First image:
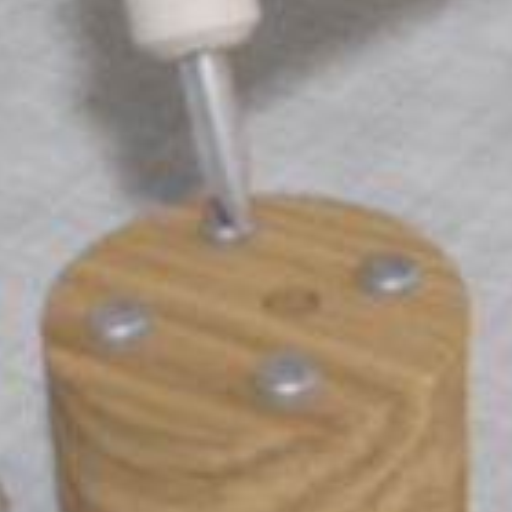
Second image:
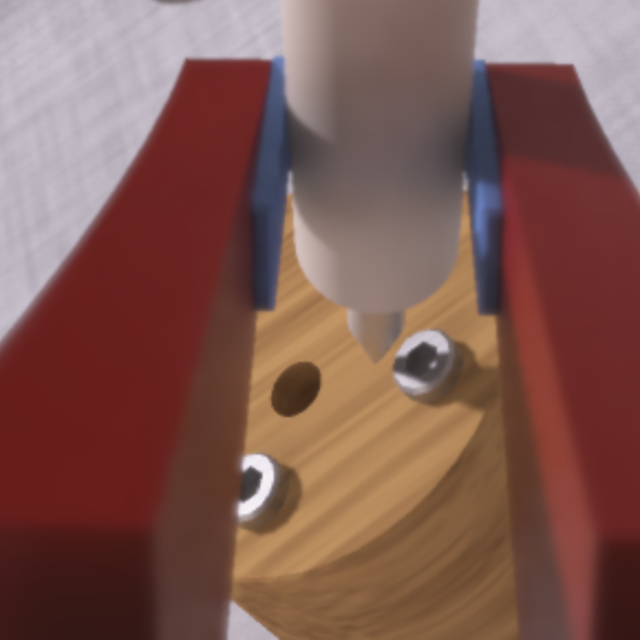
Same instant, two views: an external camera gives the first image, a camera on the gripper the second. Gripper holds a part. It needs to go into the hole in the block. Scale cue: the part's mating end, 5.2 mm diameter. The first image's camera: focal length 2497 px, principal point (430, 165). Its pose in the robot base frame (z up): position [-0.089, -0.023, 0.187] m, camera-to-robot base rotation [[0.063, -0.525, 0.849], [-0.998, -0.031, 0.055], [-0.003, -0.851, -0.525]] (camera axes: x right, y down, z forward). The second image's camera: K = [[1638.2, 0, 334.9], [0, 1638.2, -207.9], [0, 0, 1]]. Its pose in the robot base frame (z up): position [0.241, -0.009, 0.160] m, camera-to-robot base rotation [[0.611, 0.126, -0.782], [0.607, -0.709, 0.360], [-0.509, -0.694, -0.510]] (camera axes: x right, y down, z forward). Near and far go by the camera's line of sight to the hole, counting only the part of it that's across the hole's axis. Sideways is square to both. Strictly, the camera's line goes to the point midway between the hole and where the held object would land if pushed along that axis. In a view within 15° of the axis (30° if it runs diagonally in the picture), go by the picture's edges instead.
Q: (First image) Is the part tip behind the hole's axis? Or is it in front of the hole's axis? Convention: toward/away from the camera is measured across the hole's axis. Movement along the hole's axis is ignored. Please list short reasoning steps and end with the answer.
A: The first image: tip at (243, 237), hole at (291, 301)
The second image: tip at (375, 360), hole at (296, 388)
Let g be the gap along the axis, d the offset away from the first image's camera, and s the offset to the right in the first image
s ≈ -4.7 mm
In the first image it looks 7.0 mm out along the axis: 0.82 g + 0.57 d + 0.01 s = 7.0
In the second image it looks -3.8 mm out along the axis: 0.71 g - 0.68 d - 0.18 s = -3.8
Solving: g = 2.2 mm, d = 9.2 mm
Answer: behind

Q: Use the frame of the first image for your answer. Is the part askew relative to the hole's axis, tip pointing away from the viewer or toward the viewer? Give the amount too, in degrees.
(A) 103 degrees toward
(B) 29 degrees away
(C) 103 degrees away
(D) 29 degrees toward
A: D

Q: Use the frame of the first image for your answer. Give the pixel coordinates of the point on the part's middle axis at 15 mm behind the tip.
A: (212, 98)

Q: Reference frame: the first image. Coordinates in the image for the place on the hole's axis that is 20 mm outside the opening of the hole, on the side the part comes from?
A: (285, 135)

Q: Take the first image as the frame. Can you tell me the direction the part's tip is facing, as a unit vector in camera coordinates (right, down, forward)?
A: [0.22, 0.98, 0.05]

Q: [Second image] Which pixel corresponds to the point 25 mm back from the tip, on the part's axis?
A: (377, 219)

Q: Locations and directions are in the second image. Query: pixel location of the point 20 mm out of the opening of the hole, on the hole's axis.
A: (181, 277)

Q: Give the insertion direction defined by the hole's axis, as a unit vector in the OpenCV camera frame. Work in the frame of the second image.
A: [0.51, 0.69, 0.51]

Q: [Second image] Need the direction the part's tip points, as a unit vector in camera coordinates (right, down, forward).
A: [0.01, 0.71, 0.70]

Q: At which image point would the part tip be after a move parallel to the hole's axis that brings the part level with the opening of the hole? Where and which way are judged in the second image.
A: (387, 372)

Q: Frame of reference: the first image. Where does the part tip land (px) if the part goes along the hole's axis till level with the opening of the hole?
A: (244, 254)

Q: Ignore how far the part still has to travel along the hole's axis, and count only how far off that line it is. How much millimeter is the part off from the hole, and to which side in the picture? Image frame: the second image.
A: 7.1 mm to the right
